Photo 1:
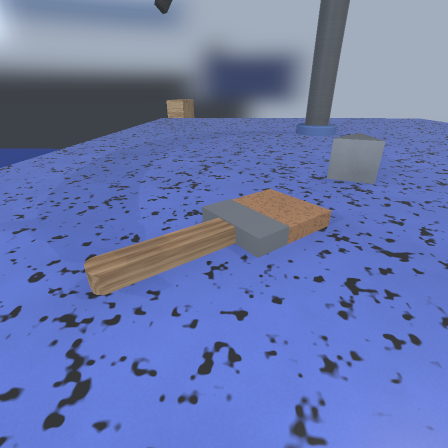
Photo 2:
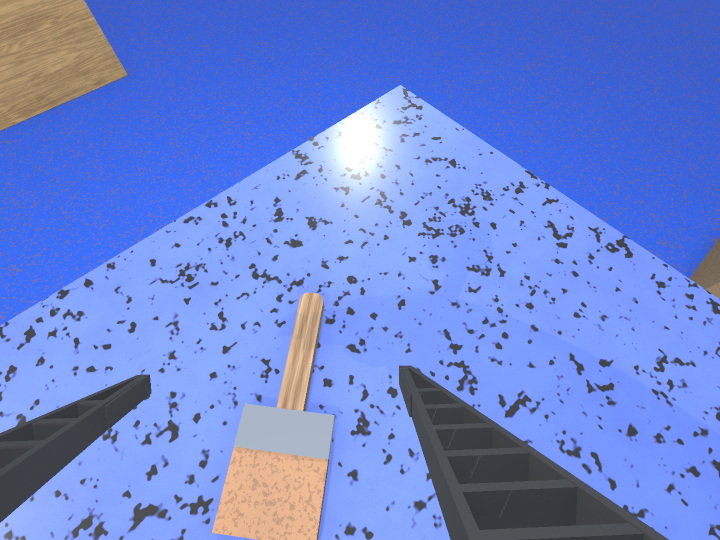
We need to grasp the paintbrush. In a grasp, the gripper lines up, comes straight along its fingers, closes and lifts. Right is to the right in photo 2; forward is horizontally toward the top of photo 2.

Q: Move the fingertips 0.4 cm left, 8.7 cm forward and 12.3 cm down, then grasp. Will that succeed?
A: Yes.
